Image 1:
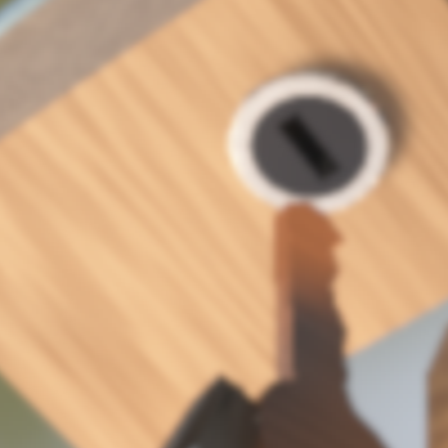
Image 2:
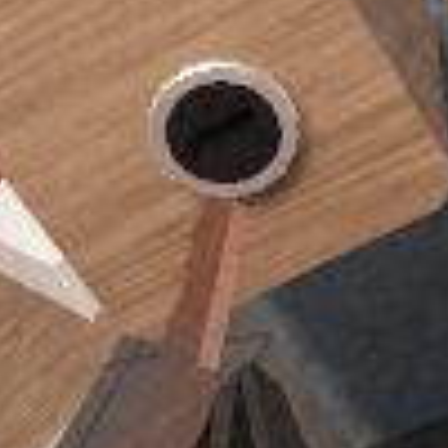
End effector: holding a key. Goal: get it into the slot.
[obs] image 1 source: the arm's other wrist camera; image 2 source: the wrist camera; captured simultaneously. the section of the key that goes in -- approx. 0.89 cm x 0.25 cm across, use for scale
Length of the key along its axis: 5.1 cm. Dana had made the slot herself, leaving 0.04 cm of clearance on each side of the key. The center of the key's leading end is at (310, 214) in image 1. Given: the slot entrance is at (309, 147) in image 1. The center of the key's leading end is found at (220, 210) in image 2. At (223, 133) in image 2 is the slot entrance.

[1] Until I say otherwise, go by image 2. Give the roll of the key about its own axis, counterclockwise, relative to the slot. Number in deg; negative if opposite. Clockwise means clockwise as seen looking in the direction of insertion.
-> 14
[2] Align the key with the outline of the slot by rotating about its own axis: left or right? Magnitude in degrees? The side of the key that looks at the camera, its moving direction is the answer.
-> 14° right
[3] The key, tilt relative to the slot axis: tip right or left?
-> right
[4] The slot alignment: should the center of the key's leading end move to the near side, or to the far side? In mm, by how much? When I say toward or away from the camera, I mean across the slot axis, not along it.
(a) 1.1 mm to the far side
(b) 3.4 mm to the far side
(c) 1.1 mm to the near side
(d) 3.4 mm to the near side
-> c
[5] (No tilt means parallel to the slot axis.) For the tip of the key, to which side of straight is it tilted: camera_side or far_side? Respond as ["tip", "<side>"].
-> ["tip", "camera_side"]
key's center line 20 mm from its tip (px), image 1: (315, 324)
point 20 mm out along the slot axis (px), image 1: (299, 232)
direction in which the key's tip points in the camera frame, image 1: [-0.15, -0.66, 0.73]
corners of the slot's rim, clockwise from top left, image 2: (184, 140), (249, 106), (262, 126), (198, 159)
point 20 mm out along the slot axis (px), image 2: (213, 214)
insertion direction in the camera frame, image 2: [-0.04, -0.61, 0.79]
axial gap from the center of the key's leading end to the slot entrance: 17.2 mm
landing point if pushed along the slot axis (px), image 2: (228, 141)
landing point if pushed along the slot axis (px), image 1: (318, 141)
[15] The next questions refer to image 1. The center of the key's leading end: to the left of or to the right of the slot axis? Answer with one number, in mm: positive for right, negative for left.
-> 1.0
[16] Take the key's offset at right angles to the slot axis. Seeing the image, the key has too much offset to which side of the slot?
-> The right
